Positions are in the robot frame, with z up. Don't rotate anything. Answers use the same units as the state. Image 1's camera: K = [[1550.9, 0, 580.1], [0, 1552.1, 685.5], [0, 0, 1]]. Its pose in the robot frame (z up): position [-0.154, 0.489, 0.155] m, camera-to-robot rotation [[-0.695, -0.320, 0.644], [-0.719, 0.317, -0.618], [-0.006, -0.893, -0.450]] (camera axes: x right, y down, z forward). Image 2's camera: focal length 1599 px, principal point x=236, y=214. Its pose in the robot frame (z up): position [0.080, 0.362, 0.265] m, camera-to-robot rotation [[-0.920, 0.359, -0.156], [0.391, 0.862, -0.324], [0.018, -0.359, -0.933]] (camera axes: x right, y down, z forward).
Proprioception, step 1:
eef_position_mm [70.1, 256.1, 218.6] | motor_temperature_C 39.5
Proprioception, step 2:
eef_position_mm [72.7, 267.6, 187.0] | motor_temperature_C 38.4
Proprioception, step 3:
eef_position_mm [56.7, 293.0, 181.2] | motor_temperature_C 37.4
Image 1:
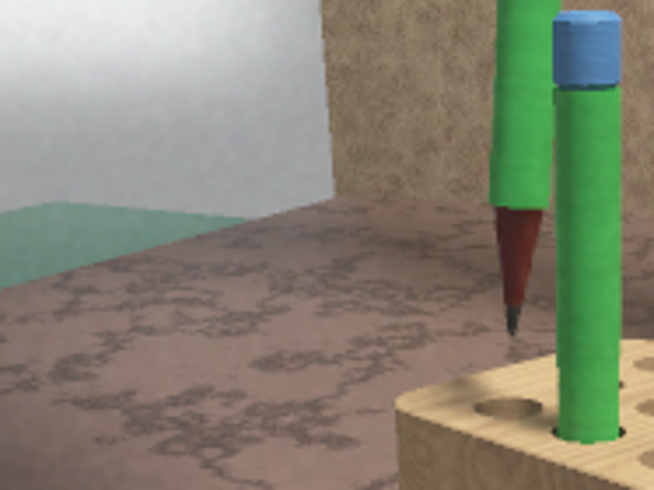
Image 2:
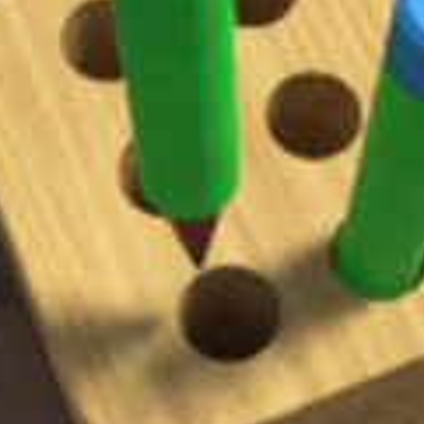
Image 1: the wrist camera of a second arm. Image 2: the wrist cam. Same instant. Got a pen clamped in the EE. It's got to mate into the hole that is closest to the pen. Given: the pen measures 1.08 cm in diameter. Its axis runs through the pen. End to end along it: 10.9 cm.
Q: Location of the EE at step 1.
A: [70.1, 256.1, 218.6]
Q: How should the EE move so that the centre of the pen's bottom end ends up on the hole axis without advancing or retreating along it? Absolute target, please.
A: [54.0, 296.6, 181.2]
